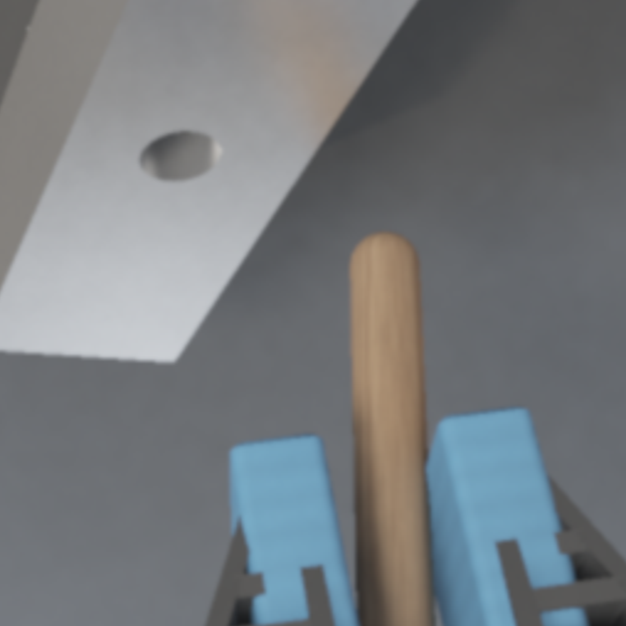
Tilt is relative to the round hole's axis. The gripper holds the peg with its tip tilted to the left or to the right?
The tip is tilted to the right.

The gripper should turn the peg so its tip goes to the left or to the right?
So the tip goes to the left.

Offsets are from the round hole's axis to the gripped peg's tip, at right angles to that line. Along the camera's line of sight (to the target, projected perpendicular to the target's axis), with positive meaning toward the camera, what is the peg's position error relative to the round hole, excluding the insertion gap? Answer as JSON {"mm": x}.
{"mm": -13.7}

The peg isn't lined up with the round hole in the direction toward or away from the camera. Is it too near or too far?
Too far

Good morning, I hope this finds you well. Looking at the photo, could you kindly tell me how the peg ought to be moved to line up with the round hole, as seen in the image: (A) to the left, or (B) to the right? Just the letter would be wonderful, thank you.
A

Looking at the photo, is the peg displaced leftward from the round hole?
No

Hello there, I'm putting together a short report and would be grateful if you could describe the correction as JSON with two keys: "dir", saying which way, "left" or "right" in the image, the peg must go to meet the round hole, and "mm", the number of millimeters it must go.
{"dir": "left", "mm": 14.7}

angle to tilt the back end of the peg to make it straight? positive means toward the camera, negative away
-2°
